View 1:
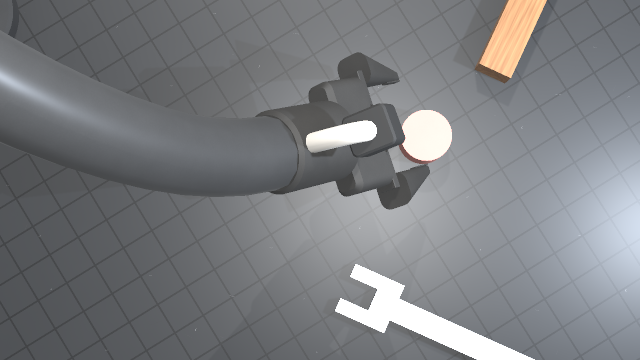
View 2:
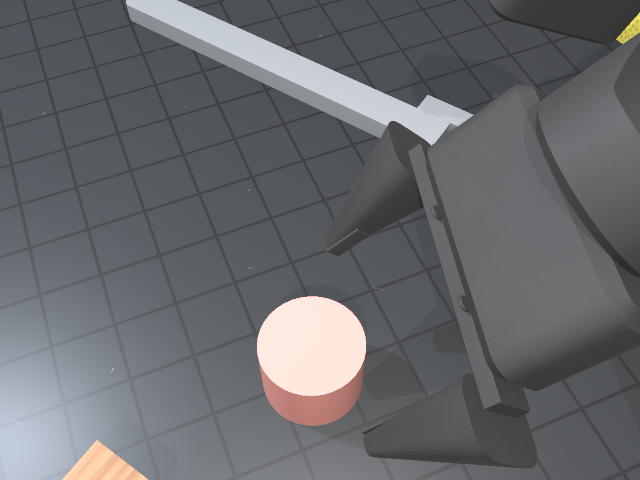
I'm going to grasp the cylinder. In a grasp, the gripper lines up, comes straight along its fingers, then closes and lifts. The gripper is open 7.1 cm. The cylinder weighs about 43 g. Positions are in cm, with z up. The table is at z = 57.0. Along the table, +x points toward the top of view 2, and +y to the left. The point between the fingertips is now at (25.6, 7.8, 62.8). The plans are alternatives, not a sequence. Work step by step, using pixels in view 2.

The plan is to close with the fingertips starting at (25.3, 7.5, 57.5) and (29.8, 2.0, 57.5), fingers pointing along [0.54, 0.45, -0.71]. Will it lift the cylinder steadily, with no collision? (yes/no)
Open fingertips: (352, 400) and (470, 304)
Their height above the table: 0.5 cm
Way in: a finger hits the cylinder at (347, 403).
Answer: no

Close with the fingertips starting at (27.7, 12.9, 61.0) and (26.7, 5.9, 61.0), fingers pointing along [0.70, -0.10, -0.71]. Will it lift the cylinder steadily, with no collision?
Open fingertips: (217, 309) and (395, 331)
Their height above the table: 4.0 cm
Way in: clear.
Between the pads: nothing. They close 0.7 cm to the side of it.
Answer: No.

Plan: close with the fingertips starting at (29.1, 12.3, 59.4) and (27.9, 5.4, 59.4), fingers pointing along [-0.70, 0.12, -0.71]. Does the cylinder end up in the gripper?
Open fingertips: (238, 298) and (404, 323)
Their height above the table: 2.4 cm
Way in: clear.
The fingers overlap it by 0.5 cm from their tips.
They only catch its edge, so the first finger pushes it aside.
Answer: No

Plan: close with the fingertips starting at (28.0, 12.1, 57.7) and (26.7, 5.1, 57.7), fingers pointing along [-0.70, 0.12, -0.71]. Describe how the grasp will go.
Open fingertips: (245, 340) and (407, 365)
Their height above the table: 0.7 cm
Way in: clear.
The fingers overlap it by 2.1 cm from their tips.
Width at the pads: 3.9 cm
Once gripped, the pads press on it about 25° from head-on.
Weight: about 43 g
Center of mass: (312, 361)
The pads can hold that.
Answer: It's held firmly, and lifts cleanly.

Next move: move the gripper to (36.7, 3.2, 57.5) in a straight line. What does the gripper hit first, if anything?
Path of the gripper's tip: (348, 336) to (431, 185)
Height above the table: 5.8 cm to 0.5 cm
After 10.9 cm, a finger hits the wrench at (408, 150).
Answer: The wrench
